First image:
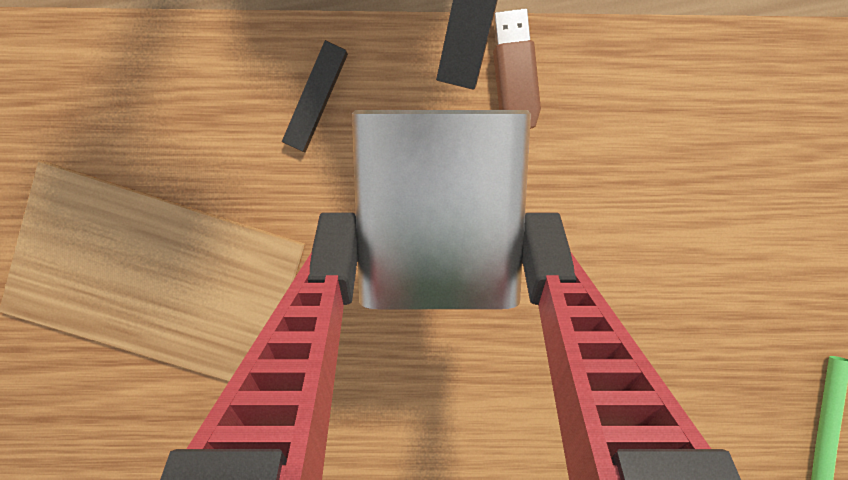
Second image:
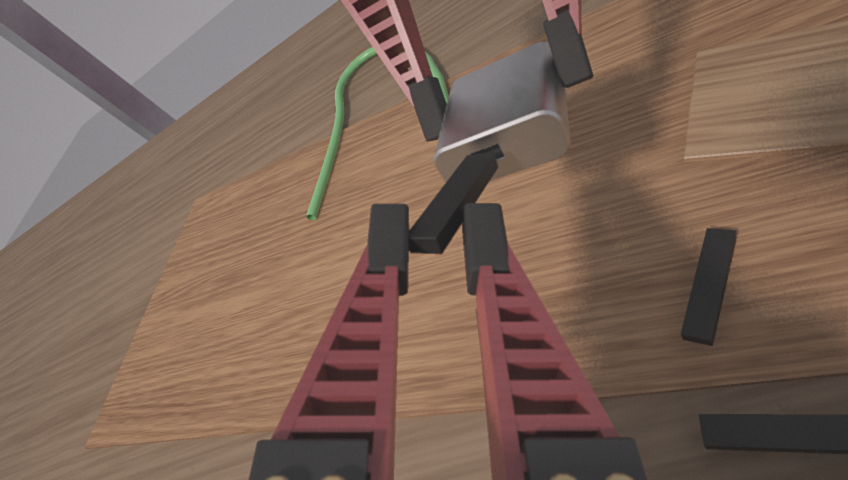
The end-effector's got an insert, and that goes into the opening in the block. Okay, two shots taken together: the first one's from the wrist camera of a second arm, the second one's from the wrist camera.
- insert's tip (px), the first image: [456, 84]
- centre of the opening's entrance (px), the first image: [454, 110]
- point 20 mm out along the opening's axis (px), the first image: [456, 15]
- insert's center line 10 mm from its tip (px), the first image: [467, 36]
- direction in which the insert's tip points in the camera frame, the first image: [-0.21, 0.87, 0.44]
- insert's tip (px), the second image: [482, 160]
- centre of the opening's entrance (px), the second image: [487, 155]
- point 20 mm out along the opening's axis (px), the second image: [482, 198]
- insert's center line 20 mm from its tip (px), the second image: [456, 197]
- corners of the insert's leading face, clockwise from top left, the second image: [467, 154], [495, 152], [498, 167], [471, 169]
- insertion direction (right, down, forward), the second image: [0.16, -0.70, 0.69]
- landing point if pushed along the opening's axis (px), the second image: [484, 149]
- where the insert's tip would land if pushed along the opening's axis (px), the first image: [455, 110]
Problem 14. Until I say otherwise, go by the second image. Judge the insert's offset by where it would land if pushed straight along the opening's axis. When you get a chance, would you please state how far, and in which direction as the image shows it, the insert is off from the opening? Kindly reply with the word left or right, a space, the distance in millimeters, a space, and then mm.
left 1 mm
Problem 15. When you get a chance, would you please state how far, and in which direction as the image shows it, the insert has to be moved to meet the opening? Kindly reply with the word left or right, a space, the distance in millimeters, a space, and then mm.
right 1 mm
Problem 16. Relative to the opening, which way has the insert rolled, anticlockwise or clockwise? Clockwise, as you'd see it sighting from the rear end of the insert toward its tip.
clockwise
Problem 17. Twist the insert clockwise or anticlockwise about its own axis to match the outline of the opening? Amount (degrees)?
9° anticlockwise
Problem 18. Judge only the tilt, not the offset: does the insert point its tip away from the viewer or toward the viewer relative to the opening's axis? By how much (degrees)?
4° away
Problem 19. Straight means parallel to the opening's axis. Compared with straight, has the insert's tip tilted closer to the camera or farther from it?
Farther from the camera.
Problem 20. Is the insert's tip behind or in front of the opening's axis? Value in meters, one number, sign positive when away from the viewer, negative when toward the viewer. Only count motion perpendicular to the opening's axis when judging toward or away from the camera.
-0.002
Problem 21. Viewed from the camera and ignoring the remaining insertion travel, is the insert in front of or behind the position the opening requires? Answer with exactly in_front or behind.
in_front
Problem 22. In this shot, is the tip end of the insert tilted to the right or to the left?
It's tilted to the right.
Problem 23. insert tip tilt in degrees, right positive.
16
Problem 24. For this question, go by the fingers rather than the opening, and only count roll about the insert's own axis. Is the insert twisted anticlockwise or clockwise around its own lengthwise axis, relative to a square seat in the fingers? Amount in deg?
19° anticlockwise
